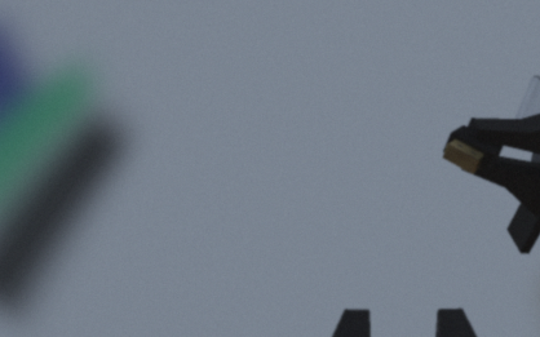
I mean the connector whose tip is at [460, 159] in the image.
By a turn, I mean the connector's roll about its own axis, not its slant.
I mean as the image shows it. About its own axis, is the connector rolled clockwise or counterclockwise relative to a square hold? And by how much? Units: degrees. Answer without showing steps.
0.0°
